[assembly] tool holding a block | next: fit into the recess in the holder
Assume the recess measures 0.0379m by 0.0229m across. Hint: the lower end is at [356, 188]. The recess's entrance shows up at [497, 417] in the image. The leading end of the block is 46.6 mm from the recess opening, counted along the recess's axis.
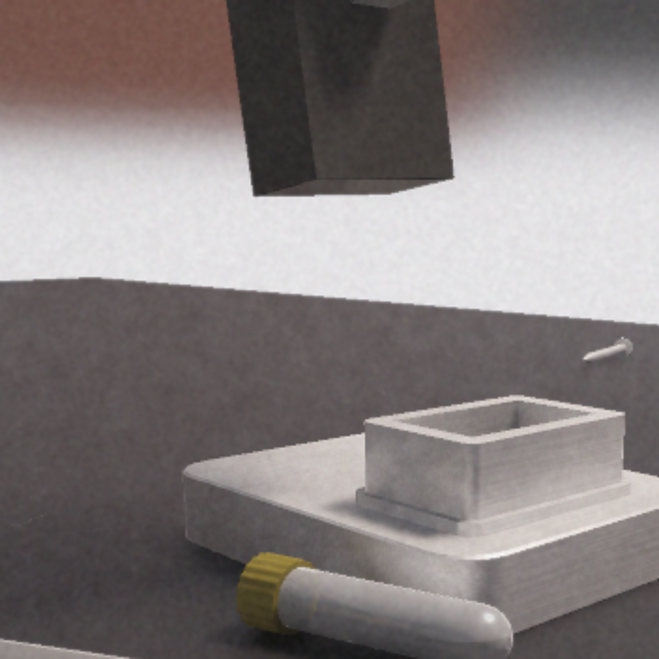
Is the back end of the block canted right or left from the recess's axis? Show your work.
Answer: Lower end at [356, 188]
30 mm back along its center line: [337, 38]
If it were straight, that would be at [354, 34]
The difference has a component of 17.9 px left
At about 4.95 px/mm, that's 17.9 / 4.95 = 3.6 mm
Its back end leans asin(3.6 / 30) = 7° that way, so its lower end points right
Final answer: left
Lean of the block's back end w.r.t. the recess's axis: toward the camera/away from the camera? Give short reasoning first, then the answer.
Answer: Lower end at [356, 188]
30 mm back along its center line: [337, 38]
If it were straight, that would be at [354, 34]
The difference has a component of 2.2 px away from the camera
At about 0.86 px/mm, that's 2.2 / 0.86 = 2.6 mm
Its back end leans asin(2.6 / 30) = 5° that way, so its lower end points toward the camera
Final answer: away
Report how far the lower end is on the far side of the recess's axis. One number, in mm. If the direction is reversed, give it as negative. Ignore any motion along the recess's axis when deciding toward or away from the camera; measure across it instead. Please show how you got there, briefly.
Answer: Lower end at [356, 188], recess at [497, 417]
Gap along the axis ≈ 46.6 mm
Pushed straight in, it lands at [358, 409]
Its miss has a component of 7.1 px away from the camera
Scale that way ≈ 0.84 px/mm
Offset = 7.1 / 0.84 = 8.5 mm
Final answer: 8.5
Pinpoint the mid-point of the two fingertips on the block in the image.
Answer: [337, 20]
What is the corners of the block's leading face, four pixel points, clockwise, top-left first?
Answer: [253, 197], [316, 179], [454, 179], [388, 194]
